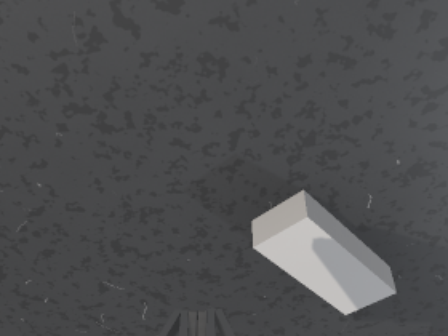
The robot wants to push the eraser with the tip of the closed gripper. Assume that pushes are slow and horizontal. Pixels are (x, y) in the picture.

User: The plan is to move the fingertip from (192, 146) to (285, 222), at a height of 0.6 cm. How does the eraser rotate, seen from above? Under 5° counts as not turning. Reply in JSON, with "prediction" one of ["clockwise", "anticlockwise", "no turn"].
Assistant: {"prediction": "no turn"}

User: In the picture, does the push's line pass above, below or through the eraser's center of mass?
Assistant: Through it

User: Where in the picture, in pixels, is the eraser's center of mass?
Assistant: (326, 257)
